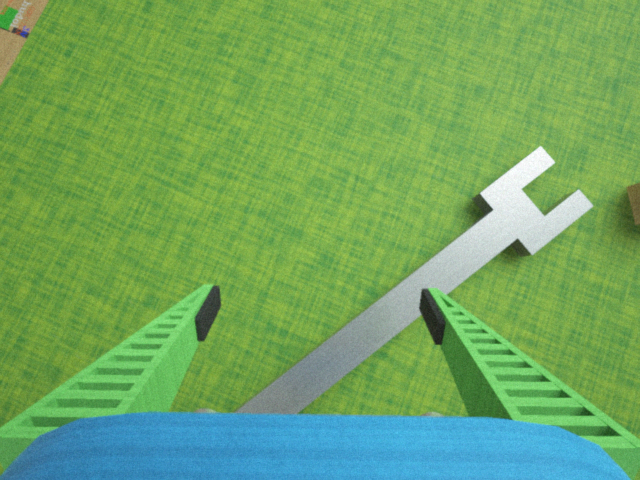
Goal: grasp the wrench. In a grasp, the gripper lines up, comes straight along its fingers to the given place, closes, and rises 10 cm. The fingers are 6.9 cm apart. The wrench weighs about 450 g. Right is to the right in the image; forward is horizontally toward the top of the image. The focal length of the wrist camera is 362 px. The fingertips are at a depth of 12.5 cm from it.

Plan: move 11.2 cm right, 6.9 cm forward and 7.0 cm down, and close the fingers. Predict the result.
It swings in the fingers, since they grip too far from its center of mass.

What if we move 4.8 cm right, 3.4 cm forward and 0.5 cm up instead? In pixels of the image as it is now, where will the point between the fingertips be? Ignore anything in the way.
(458, 197)

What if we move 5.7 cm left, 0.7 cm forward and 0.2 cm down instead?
(159, 275)
